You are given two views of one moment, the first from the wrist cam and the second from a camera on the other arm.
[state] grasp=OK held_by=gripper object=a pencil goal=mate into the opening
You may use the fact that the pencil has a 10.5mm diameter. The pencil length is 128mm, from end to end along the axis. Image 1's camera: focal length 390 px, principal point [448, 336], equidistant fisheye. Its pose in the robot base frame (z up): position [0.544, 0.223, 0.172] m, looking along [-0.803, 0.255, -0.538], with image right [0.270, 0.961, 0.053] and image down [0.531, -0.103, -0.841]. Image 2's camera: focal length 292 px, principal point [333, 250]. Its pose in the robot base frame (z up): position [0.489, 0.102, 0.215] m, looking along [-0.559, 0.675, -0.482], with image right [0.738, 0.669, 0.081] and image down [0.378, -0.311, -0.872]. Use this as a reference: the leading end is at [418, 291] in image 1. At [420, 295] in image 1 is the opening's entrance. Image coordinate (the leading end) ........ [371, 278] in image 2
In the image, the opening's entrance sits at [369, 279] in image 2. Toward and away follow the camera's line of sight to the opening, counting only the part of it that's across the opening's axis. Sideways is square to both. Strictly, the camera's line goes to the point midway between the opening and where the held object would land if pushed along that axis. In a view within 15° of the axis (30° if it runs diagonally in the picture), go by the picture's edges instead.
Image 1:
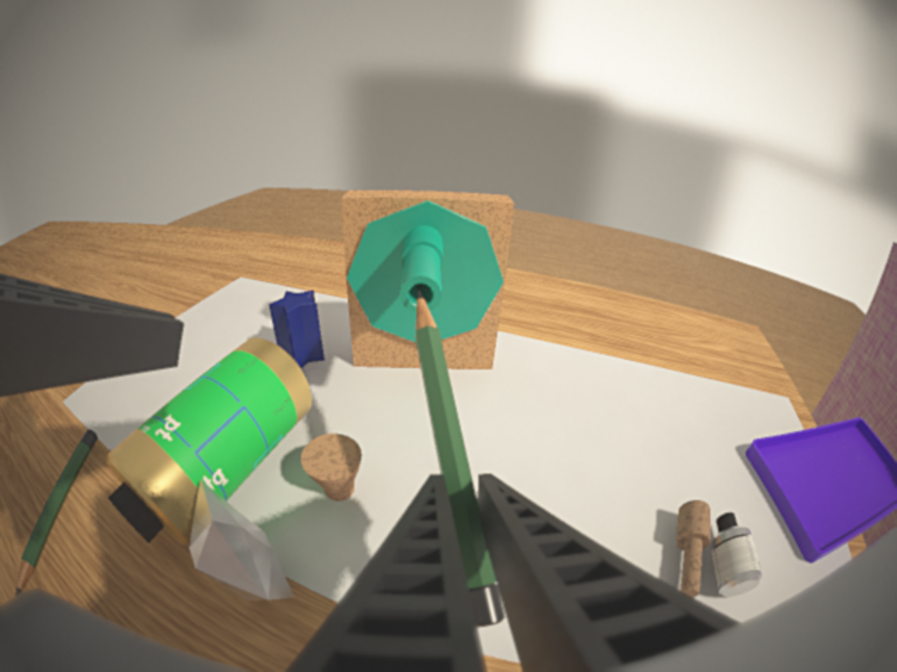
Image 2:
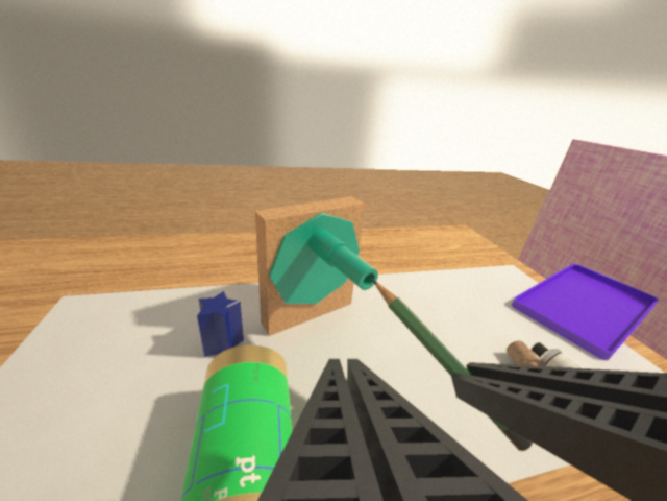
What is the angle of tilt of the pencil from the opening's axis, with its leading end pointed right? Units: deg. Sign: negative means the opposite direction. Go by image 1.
-11.0

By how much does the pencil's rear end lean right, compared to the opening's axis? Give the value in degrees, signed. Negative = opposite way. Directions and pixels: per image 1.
11.0

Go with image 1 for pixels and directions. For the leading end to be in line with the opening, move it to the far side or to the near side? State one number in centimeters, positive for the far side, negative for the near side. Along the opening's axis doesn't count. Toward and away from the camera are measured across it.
0.33

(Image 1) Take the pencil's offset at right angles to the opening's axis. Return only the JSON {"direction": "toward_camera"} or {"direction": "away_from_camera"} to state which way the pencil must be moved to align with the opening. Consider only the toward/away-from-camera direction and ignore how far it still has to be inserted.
{"direction": "away_from_camera"}

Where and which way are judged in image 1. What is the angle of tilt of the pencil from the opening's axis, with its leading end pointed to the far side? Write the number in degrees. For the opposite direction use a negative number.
-22.0

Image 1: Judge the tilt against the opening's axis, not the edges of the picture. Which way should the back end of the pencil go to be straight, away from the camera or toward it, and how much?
Toward the camera, 22.0 degrees.
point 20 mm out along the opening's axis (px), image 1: [419, 318]
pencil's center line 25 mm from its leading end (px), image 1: [428, 339]
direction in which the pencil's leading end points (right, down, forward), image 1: [-0.19, -0.81, 0.55]
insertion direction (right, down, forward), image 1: [-0.04, -0.54, 0.84]
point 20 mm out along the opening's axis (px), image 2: [388, 294]
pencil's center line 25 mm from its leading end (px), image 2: [396, 304]
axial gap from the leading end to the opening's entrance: 0.30 cm
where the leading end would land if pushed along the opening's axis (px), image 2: [368, 276]
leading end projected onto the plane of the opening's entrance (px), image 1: [418, 288]

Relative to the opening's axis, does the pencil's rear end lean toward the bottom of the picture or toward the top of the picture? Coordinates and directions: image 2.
down

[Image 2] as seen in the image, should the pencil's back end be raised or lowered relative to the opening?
it should be raised.
